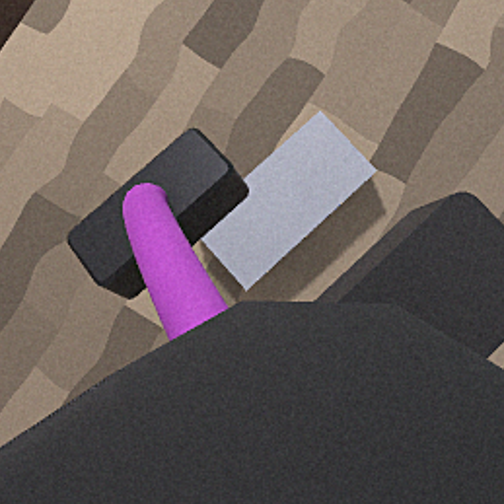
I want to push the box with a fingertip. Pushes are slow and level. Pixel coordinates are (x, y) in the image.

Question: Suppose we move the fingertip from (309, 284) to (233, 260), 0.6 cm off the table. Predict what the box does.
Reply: It slides, and turns clockwise by about 20° (seen from above).
